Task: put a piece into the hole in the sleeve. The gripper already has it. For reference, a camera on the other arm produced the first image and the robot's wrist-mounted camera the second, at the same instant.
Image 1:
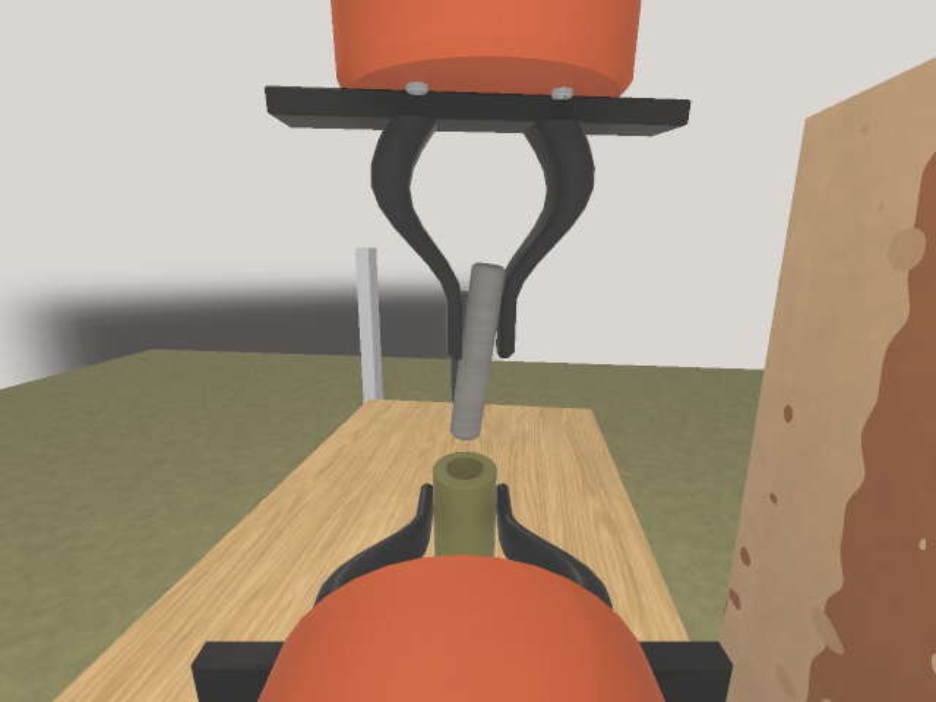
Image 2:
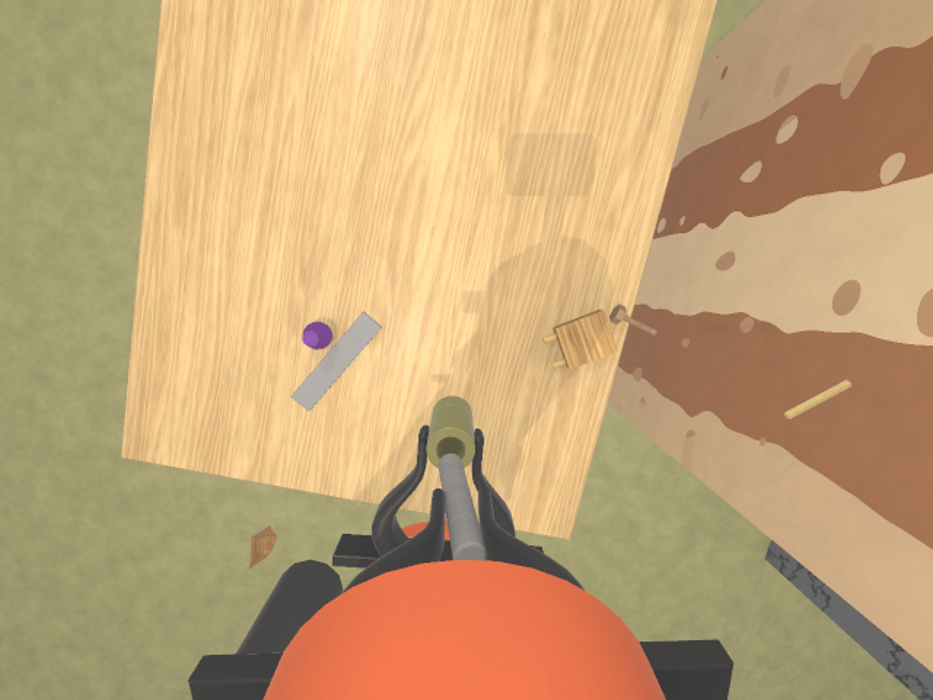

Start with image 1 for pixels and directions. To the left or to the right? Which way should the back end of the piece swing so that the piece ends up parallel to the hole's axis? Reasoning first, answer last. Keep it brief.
Tip at (464, 434)
50 mm back along its center line: (486, 282)
If it were straight, that would be at (465, 280)
The difference has a component of 21.8 px to the right
At about 3.43 px/mm, that's 21.8 / 3.43 = 6.4 mm
Its back end leans asin(6.4 / 50) = 7° that way, so its tip points to the left
So: left
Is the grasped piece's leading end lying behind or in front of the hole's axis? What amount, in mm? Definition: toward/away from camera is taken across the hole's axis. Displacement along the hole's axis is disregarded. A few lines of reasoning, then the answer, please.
Image 1: tip at (464, 434), hole at (464, 468)
Image 2: tip at (450, 463), hole at (450, 450)
Let g be the gap along the axis, d the offset away from image 1's camera, and s the offset to the right in image 1
s ≈ -0.1 mm
In image 1 it looks 10.7 mm out along the axis: 0.84 g + 0.55 d = 10.7
In image 2 it looks 5.2 mm out along the axis: 0.46 g - 0.89 d + 0.03 s = 5.2
Solving: g = 12.4 mm, d = 0.6 mm
So: behind, 0.6 mm
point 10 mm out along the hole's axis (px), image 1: (464, 441)
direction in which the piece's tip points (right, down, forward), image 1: [-0.13, 0.95, 0.30]
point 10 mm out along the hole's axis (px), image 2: (450, 461)
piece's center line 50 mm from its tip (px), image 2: (467, 546)
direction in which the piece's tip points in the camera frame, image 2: [-0.14, -0.25, 0.96]
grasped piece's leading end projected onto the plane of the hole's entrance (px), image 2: (450, 449)
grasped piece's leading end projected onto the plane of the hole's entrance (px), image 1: (464, 467)
